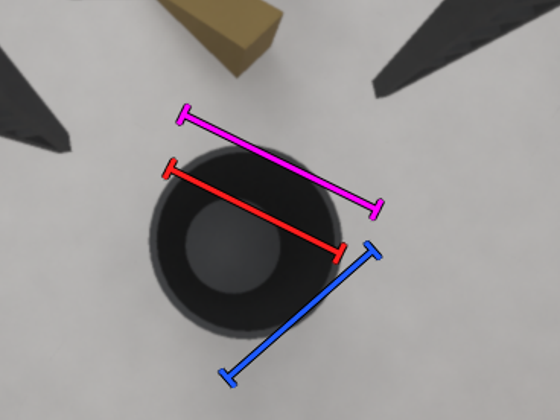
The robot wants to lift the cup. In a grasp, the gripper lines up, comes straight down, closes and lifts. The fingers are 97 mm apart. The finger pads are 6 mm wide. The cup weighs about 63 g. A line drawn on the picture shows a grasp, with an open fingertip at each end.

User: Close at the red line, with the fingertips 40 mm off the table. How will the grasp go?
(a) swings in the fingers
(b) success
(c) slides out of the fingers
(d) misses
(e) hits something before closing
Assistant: b
